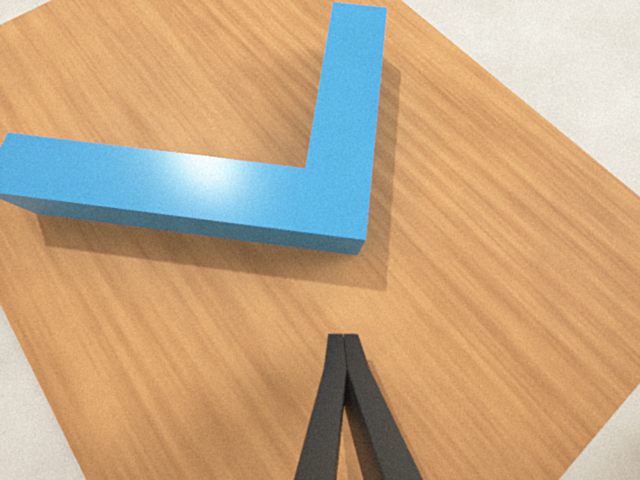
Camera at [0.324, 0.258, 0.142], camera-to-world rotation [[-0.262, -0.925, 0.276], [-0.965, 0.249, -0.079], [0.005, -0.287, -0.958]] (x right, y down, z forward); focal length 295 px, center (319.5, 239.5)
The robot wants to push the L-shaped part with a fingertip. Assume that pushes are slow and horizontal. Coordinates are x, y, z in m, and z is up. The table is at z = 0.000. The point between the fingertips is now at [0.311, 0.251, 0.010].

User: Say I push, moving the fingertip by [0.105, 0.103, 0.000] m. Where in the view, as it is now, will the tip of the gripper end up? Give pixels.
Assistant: [78, 191]

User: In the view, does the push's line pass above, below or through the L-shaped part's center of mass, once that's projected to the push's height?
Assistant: Below it

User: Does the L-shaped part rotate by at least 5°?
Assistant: Yes

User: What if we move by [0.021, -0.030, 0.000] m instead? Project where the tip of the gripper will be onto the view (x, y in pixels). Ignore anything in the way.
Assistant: [392, 285]

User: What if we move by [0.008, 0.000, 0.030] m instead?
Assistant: [342, 336]

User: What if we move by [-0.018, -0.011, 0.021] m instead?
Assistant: [394, 405]

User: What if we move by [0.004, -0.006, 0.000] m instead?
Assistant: [353, 340]
